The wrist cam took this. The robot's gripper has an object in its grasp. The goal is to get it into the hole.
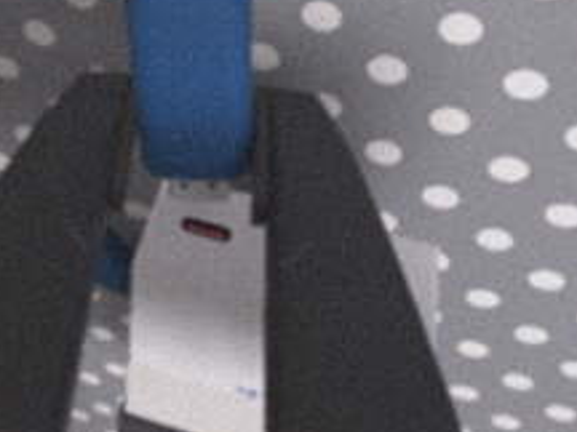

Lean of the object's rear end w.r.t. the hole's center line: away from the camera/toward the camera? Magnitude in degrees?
Away, 6 deg

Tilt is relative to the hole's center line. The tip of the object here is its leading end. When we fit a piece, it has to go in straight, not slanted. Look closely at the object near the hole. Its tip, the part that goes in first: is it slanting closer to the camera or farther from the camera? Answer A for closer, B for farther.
A

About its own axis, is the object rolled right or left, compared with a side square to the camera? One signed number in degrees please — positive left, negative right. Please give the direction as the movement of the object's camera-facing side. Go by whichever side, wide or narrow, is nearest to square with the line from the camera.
7

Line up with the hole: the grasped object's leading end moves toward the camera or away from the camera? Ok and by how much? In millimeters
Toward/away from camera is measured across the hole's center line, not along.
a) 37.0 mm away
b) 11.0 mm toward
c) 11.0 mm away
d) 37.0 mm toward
c

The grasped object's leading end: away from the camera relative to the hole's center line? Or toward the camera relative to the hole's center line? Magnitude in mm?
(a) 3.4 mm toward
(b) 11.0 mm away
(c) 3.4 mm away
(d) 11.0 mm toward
d

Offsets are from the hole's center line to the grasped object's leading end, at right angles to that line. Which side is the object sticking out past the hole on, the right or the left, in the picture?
left

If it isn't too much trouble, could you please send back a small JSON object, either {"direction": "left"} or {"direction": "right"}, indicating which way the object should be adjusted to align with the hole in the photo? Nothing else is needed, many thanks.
{"direction": "right"}

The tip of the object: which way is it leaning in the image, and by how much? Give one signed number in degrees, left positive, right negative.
-7°

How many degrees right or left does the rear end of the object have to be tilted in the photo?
7° right.

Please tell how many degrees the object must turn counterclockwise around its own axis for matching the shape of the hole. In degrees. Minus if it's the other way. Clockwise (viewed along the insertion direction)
-11

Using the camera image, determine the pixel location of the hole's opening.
(206, 229)

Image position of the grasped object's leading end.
(199, 195)

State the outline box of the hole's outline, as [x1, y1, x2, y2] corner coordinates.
[180, 216, 232, 242]

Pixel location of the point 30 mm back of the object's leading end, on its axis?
(189, 16)

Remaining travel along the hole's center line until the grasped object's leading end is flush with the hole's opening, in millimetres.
26.1 mm

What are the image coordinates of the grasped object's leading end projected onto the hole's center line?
(219, 131)

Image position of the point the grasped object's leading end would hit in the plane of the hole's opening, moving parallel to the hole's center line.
(188, 290)
